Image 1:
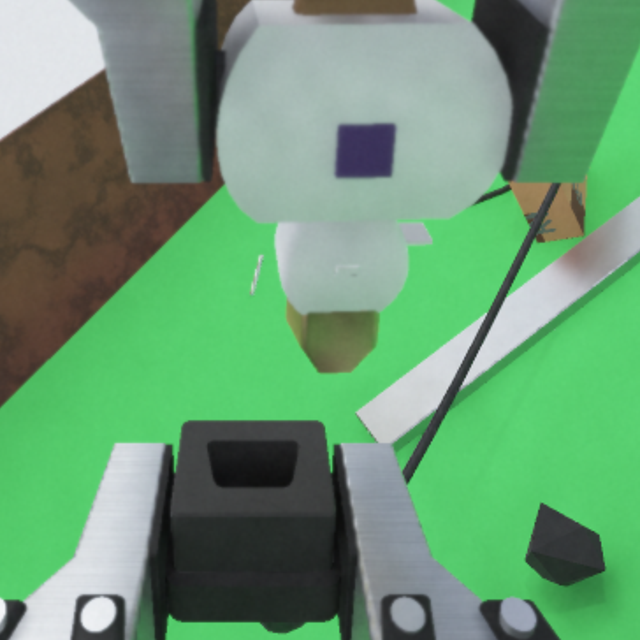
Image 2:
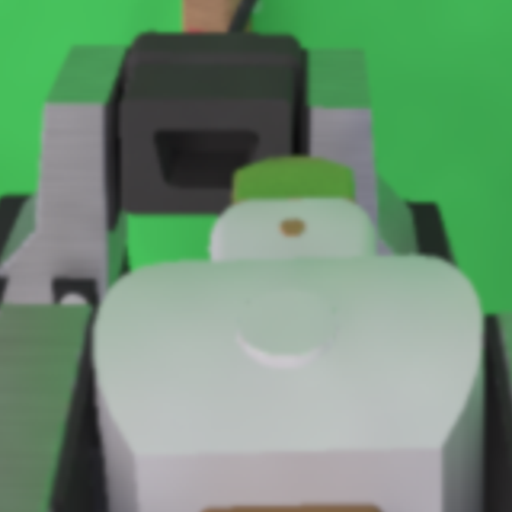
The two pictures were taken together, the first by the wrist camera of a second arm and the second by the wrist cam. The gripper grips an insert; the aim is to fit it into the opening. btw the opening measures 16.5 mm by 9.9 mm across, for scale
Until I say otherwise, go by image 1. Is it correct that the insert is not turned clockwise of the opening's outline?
Yes
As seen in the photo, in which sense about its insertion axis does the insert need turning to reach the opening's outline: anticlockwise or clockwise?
clockwise
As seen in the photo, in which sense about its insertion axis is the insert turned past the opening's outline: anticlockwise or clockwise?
anticlockwise
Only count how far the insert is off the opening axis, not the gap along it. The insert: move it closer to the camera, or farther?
Closer
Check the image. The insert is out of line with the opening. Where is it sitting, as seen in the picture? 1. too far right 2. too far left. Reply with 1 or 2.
1
